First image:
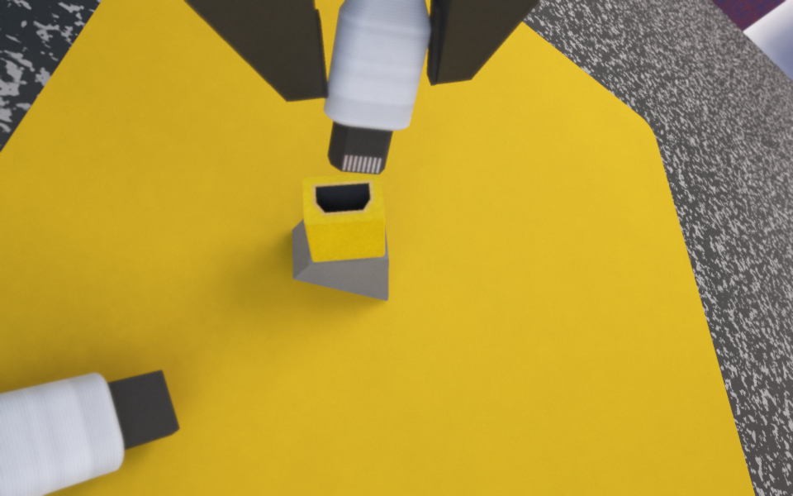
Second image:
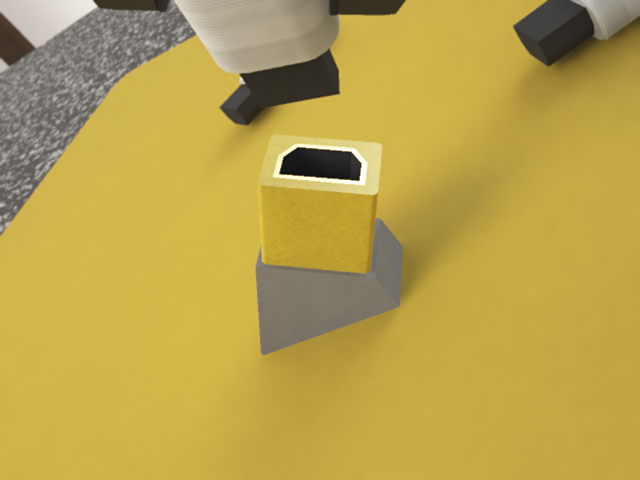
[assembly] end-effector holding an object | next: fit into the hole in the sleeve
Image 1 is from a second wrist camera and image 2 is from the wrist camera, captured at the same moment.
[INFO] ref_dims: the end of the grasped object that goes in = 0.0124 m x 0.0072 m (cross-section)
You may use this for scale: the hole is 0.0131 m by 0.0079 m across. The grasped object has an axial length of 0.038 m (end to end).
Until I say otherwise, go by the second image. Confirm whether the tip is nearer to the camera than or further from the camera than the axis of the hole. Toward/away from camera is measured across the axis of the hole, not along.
further
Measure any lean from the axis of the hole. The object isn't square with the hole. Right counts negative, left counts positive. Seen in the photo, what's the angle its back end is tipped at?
17°
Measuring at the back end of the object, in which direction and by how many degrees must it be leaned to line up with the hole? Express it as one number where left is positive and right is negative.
-17°
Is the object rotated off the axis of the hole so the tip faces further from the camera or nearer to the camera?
further
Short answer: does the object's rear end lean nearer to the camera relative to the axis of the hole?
yes
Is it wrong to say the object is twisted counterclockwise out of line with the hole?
No
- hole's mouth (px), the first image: x=343, y=198
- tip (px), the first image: x=357, y=166
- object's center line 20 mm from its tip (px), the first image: x=374, y=77
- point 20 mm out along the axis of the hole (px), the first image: x=337, y=143
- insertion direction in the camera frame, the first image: [-0.02, 0.51, 0.86]
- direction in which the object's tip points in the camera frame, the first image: [-0.21, 0.83, 0.52]
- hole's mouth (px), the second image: x=321, y=163
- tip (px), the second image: x=300, y=82
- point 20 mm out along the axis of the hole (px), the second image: x=324, y=53
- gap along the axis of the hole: 0.014 m
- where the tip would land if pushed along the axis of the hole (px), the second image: x=300, y=155
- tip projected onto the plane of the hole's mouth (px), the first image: x=359, y=202
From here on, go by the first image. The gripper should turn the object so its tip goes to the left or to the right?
So the tip goes to the right.
